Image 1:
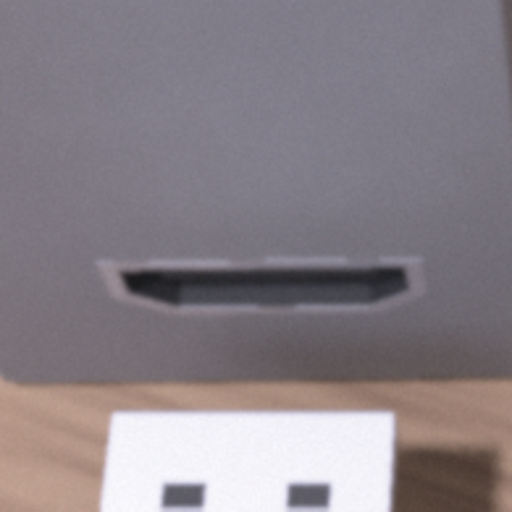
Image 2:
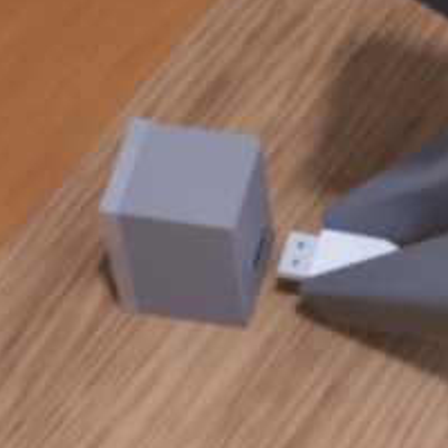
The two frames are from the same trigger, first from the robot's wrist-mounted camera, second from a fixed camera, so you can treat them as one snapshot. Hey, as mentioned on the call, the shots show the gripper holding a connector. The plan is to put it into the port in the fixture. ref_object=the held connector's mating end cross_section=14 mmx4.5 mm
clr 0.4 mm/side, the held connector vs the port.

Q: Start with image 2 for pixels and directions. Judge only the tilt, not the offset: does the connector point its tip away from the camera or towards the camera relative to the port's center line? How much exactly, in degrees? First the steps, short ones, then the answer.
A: If it were straight, the connector would be seen about 78° from end-on
It's seen about 80° from end-on
Its tail end leans 80 - 78 = 2° away from the camera, so its tip points towards the camera
=> towards, 2°

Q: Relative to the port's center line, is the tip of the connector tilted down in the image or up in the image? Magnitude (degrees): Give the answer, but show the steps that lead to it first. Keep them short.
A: Tip at [283, 255]
10 mm back along its center line: [318, 261]
If it were straight, that would be at [318, 260]
The difference has a component of 1.3 px down in the image
At about 3.56 px/mm, that's 1.3 / 3.56 = 0.4 mm
Its tail end leans asin(0.4 / 10) = 2° that way, so its tip points up in the image
=> up, 2°

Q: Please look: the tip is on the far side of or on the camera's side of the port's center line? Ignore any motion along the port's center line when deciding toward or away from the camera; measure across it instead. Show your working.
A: Image 2: tip at [283, 255], port at [259, 249]
Image 1: tip at [259, 422], port at [267, 287]
Let g be the gap along the axis, d the offset away from image 2's camera, and s the offset downward in image 2
s ≈ 0.7 mm
In image 2 it looks 6.9 mm out along the axis: 0.98 g + 0.22 d = 6.9
In image 1 it looks 0.2 mm across the axis (right is positive): 0.7 d - 0.71 s = 0.2
Solving: g = 6.8 mm, d = 1.0 mm
=> far side

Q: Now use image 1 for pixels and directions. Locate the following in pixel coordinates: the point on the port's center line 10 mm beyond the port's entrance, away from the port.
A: [252, 476]

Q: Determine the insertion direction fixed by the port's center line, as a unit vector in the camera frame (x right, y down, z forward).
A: [-0.01, -0.82, 0.57]

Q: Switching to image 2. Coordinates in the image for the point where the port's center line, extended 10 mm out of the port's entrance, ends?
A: [294, 254]

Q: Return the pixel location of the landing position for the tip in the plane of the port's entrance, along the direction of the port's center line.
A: [260, 252]

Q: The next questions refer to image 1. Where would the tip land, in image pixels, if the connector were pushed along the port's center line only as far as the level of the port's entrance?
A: [270, 295]

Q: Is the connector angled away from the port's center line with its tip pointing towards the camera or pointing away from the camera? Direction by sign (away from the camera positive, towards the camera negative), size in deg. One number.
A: -3

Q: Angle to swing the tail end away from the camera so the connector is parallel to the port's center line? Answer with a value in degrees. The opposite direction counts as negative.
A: -3

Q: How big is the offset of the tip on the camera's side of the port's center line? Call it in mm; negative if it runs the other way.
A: -1.2

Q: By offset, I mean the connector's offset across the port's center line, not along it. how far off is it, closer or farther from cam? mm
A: farther, 1.2 mm
